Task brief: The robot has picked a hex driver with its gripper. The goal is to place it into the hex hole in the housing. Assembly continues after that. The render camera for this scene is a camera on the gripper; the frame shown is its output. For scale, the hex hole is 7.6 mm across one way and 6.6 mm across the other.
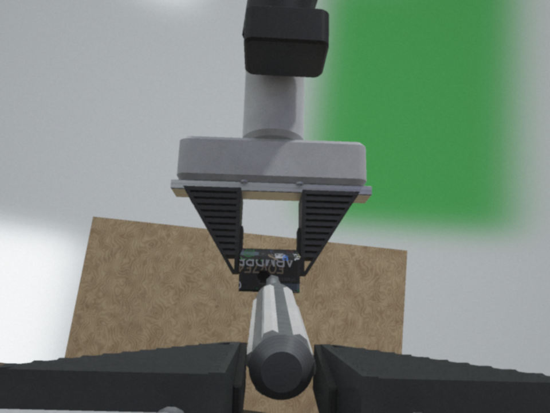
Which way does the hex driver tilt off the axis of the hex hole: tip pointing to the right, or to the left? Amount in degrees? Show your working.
Tip at (272, 281)
50 mm back along its center line: (275, 303)
If it were straight, that would be at (275, 303)
The difference has a component of 0.0 px to the right
At about 2.58 px/mm, that's 0.0 / 2.58 = 0.0 mm
Its rear end leans asin(0.0 / 50) = 0° that way
So: 0°
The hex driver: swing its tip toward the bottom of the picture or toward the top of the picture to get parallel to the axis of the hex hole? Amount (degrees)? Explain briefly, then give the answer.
Tip at (272, 281)
50 mm back along its center line: (275, 303)
If it were straight, that would be at (275, 303)
The difference has a component of 0.0 px toward the bottom of the picture
At about 2.57 px/mm, that's 0.0 / 2.57 = 0.0 mm
Its rear end leans asin(0.0 / 50) = 0° that way
So: 0°
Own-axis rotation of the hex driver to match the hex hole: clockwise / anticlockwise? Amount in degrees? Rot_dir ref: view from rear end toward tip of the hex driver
14° anticlockwise
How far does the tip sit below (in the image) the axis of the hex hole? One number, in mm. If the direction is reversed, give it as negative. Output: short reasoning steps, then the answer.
Tip at (272, 281), hex hole at (263, 277)
Gap along the axis ≈ 19.7 mm
Pushed straight in, it lands at (272, 275)
Its miss has a component of 2.0 px toward the top of the picture
Scale that way ≈ 1.85 px/mm
Offset = 2.0 / 1.85 = 1.1 mm
So: -1.1
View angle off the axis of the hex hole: 9°
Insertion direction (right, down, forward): [-0.02, -0.01, 1.00]
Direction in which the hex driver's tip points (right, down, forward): [-0.02, -0.01, 1.00]
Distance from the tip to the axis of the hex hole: 5.0 mm
